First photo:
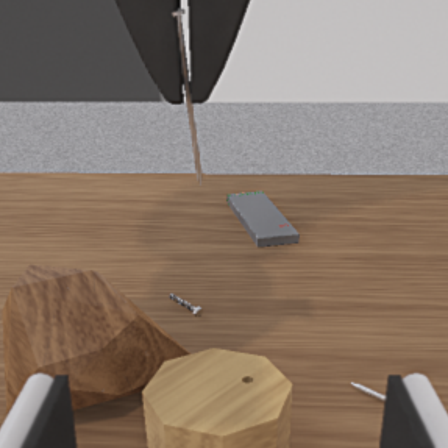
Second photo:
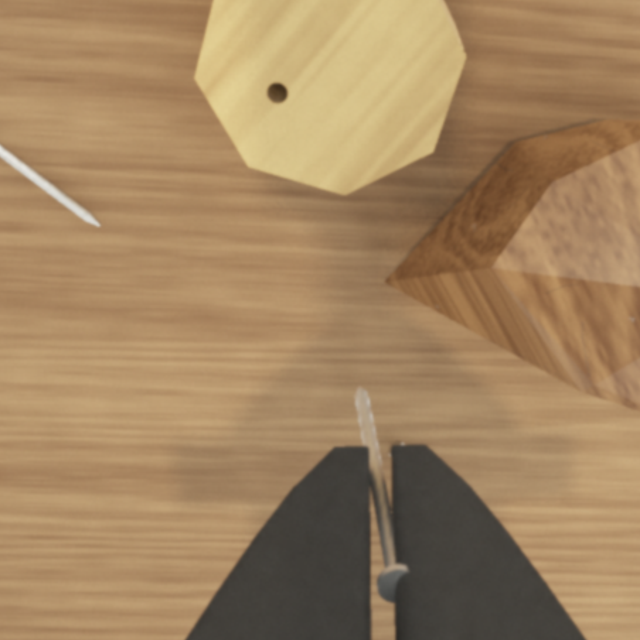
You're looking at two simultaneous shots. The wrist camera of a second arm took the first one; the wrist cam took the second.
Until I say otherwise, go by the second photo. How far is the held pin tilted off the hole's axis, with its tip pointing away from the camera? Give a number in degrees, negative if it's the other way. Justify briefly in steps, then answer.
If it were straight, the held pin would be seen about 30° from end-on
It's seen about 25° from end-on
Its tail end leans 30 - 25 = 5° closer to the camera, so its tip points farther from the camera
Answer: 5

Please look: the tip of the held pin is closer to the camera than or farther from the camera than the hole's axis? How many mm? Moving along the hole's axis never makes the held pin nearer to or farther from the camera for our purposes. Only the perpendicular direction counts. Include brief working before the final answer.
The second photo: tip at (359, 387), hole at (277, 93)
The first photo: tip at (200, 185), hole at (247, 379)
Let g be the gap along the axis, d the offset away from the second photo's camera, and s the offset to the right in the second photo
s ≈ 21.2 mm
In the second photo it looks 42.0 mm out along the axis: 0.27 g + 0.95 d - 0.17 s = 42.0
In the first photo it looks 69.4 mm out along the axis: 0.82 g + 0.57 d + 0.08 s = 69.4
Solving: g = 61.3 mm, d = 30.6 mm
Answer: farther, 30.6 mm

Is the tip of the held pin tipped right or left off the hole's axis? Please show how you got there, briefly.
Tip at (359, 387)
50 mm back along its center line: (391, 556)
If it were straight, that would be at (356, 587)
The difference has a component of 29.7 px right
At about 8.0 px/mm, that's 29.7 / 8.0 = 3.7 mm
Its tail end leans asin(3.7 / 50) = 4° that way, so its tip points left
Answer: left
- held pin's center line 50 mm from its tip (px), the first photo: (180, 33)
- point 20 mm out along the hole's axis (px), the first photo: (247, 333)
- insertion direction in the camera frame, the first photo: [0.01, 0.82, 0.57]
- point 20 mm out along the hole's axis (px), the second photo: (269, 121)
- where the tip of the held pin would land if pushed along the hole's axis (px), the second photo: (361, 244)
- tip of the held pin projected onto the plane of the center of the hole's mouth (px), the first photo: (206, 333)

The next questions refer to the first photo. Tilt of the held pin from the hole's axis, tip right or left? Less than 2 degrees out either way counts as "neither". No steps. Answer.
right

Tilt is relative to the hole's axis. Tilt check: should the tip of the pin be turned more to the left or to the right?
left
